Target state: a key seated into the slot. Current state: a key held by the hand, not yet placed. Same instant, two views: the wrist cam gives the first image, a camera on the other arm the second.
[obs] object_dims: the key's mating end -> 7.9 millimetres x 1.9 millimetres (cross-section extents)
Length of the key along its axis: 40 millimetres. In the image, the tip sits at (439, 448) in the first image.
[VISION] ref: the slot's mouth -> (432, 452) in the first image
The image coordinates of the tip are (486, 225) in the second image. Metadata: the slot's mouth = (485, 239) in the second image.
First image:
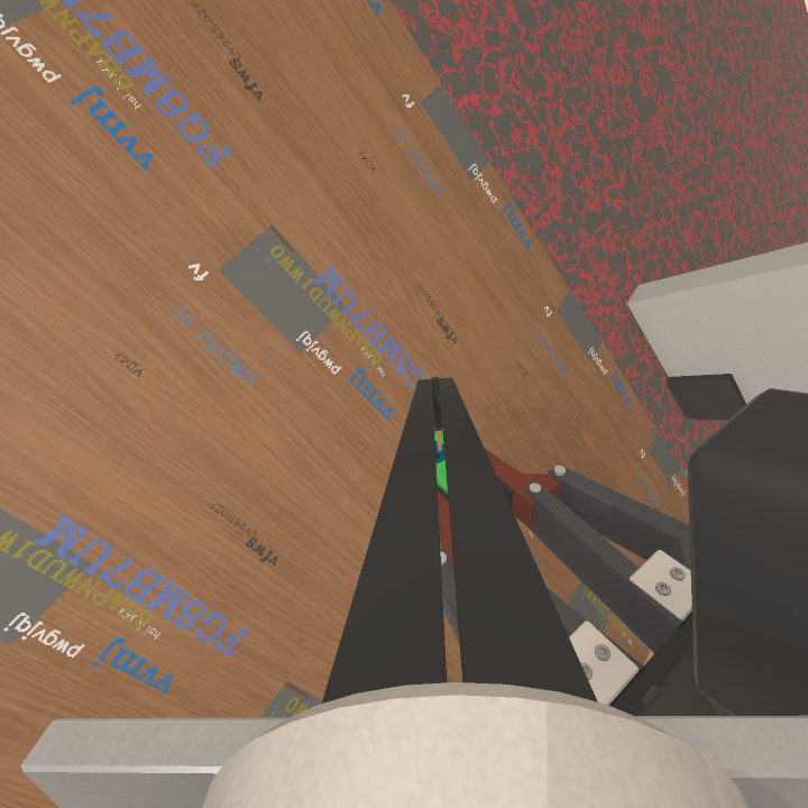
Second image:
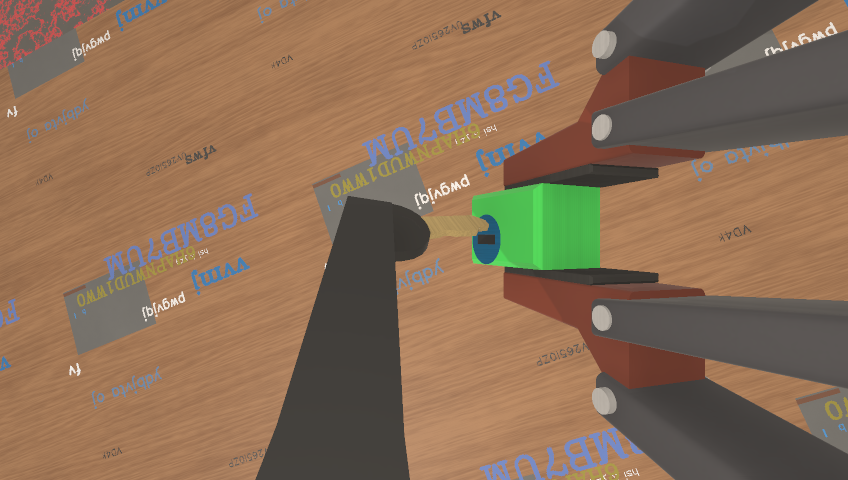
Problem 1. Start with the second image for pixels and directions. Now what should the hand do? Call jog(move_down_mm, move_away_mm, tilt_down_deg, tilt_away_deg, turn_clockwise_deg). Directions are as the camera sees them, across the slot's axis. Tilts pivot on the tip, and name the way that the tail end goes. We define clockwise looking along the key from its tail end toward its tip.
jog(3.9, 0.5, -3, -1, -36)
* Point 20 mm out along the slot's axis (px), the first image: (432, 422)
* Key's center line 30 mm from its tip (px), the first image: (436, 402)
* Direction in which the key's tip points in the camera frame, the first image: [0.10, 0.70, 0.71]
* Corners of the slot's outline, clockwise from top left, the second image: (477, 234), (494, 234), (494, 244), (477, 244)
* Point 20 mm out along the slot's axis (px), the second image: (420, 239)
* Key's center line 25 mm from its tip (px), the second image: (402, 229)
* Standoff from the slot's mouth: 0.000 m
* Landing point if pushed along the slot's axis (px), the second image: (486, 225)
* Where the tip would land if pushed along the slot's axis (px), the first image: (439, 448)

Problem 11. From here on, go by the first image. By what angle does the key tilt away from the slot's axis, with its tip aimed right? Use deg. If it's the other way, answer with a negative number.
3
